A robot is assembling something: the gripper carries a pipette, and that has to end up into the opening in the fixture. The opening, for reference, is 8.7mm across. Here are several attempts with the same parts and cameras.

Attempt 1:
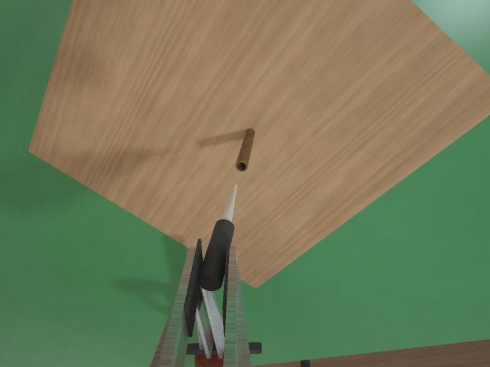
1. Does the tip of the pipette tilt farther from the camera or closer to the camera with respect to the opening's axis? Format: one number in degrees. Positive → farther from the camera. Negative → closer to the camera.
0
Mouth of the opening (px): (241, 166)
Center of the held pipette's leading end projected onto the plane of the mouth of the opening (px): (241, 166)
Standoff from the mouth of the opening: 30 mm

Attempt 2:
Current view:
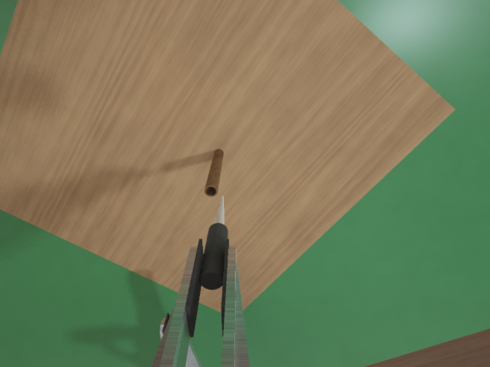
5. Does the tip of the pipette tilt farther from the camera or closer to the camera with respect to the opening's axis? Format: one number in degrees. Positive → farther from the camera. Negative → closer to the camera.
+5
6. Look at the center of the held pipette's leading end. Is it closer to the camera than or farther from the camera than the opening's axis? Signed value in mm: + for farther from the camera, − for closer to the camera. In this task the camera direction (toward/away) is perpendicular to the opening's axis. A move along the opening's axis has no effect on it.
-2
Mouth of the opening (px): (211, 191)
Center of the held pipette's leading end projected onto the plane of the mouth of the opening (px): (223, 190)
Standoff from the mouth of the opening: 9 mm
